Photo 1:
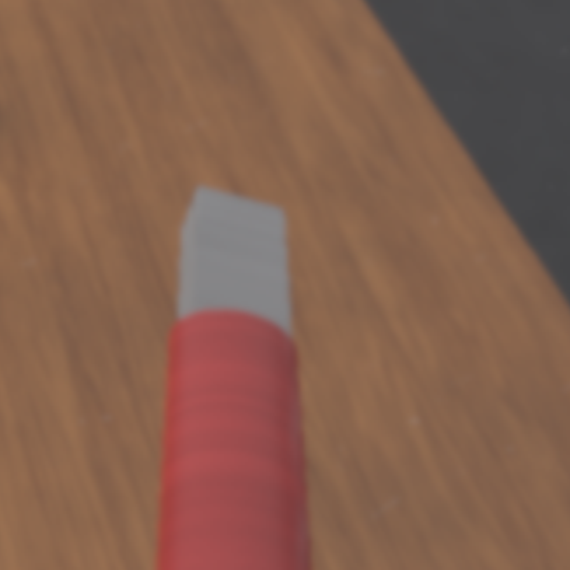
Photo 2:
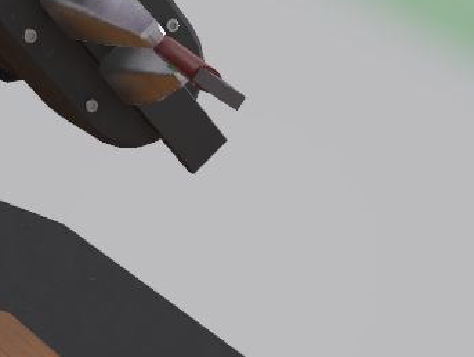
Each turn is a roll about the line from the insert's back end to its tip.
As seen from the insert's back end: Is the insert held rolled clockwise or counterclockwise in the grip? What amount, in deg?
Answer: clockwise, 19 degrees
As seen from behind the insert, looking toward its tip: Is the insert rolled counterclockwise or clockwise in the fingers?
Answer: clockwise
